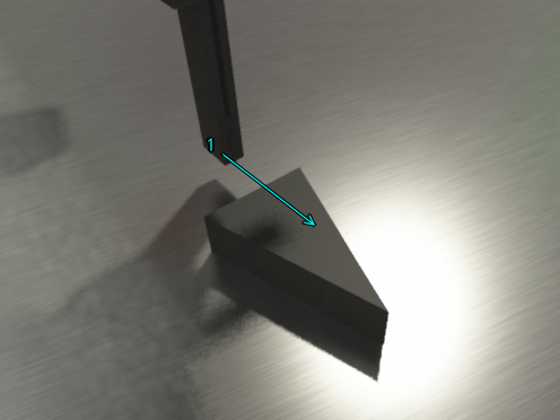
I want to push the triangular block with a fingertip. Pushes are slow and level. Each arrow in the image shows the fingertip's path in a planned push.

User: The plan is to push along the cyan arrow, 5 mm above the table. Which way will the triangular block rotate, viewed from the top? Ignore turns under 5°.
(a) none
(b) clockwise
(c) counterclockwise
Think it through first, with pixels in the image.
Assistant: The push goes from (222, 154) to (313, 224).
In the image, it goes mostly right.
The center of mass is at (294, 244). Projected to the push's height, it's at (294, 251).
The push's line passes above the center of mass.
Pushing right, above the center of mass, turns it clockwise.
Answer: b
